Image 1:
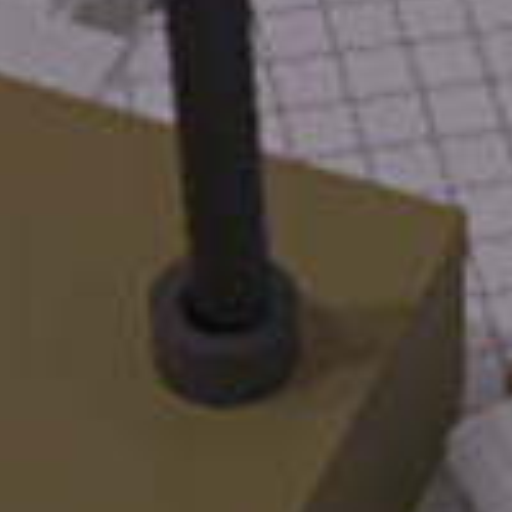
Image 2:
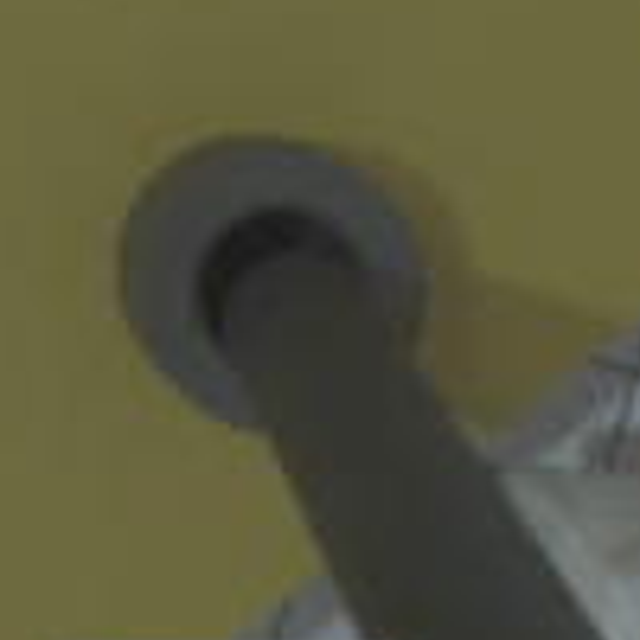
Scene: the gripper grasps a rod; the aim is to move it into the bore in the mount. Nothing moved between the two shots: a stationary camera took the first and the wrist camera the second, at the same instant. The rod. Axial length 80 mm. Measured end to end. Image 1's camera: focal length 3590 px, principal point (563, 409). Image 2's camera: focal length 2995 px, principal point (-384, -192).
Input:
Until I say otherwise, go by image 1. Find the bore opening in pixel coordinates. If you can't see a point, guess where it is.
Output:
(223, 301)
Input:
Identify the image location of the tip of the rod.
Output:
(232, 291)
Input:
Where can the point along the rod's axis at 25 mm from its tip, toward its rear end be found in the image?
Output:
(220, 162)
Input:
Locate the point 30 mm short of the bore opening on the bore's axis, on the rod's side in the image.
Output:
(213, 121)
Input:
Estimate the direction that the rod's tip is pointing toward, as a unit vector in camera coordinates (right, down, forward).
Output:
[-0.02, 0.56, 0.83]
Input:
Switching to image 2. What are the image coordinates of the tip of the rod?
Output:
(301, 327)
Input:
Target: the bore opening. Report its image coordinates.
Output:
(283, 293)
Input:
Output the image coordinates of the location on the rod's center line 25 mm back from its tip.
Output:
(372, 454)
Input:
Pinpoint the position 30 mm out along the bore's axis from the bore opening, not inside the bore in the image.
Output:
(410, 384)
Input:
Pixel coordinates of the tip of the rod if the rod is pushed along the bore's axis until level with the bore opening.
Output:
(290, 318)
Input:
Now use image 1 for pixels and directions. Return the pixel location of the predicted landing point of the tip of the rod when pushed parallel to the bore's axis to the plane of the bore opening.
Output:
(233, 308)
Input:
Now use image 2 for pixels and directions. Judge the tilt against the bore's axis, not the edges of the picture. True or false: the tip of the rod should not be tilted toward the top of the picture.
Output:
True
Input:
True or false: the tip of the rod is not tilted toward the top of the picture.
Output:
False
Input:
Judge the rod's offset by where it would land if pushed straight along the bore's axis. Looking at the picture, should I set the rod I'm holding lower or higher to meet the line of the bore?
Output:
higher
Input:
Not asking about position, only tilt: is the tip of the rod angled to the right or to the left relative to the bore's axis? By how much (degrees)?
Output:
4° right
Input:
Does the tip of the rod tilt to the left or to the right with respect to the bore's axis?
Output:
right
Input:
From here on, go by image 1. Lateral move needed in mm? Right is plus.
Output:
-1 mm
